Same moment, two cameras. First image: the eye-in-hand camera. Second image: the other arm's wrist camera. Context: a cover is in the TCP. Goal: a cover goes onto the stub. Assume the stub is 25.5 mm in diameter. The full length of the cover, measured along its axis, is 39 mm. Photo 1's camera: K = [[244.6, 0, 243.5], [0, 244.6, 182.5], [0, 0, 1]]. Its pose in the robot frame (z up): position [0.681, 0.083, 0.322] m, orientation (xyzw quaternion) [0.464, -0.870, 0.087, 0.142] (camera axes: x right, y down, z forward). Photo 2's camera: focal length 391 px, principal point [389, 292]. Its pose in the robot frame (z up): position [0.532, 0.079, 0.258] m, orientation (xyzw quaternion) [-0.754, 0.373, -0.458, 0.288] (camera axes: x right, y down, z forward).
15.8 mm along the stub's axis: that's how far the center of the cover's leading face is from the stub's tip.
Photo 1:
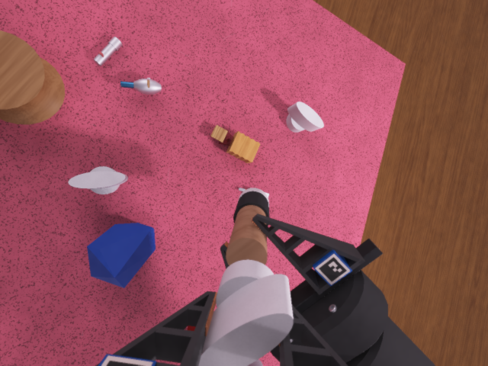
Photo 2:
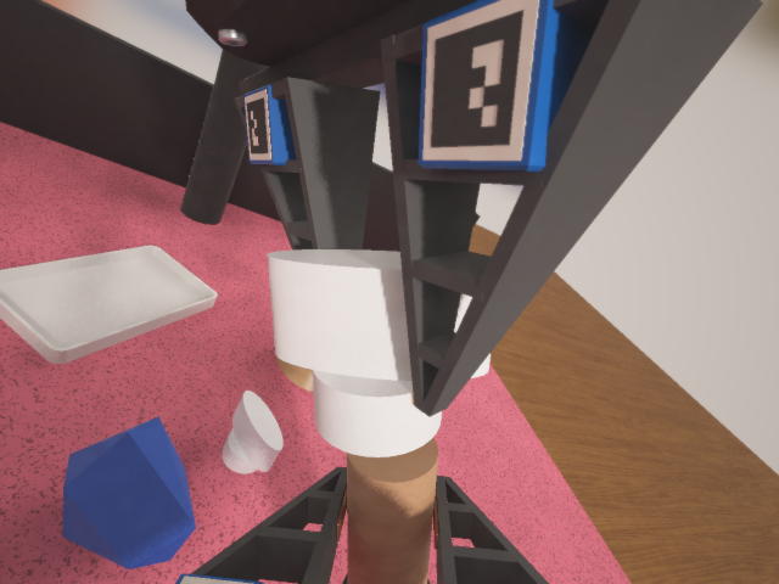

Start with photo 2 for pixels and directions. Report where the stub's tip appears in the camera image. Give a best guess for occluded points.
[392, 446]

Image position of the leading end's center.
[378, 413]

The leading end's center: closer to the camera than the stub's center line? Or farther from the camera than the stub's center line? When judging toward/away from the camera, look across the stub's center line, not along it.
Closer

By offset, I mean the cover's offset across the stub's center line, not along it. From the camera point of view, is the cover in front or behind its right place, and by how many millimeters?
In front, 6.9 mm

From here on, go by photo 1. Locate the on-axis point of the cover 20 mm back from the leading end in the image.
[245, 311]

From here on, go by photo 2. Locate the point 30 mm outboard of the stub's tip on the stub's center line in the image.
[396, 350]

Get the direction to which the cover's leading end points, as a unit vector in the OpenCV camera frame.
[-0.02, 0.95, 0.31]

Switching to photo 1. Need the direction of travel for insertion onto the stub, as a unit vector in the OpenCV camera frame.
[0.08, -0.24, 0.97]

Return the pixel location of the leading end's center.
[248, 284]

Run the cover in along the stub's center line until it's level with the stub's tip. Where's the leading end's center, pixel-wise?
[250, 267]

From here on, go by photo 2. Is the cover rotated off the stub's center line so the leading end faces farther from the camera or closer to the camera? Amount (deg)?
0.8 degrees closer

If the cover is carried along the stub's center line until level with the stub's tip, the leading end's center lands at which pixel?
[377, 464]

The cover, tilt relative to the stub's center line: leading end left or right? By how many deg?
0.8 degrees right

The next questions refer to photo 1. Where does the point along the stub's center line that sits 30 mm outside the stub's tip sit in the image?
[242, 289]

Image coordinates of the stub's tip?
[246, 256]

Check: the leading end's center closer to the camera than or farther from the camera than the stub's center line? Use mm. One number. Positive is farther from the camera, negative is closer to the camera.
7.3
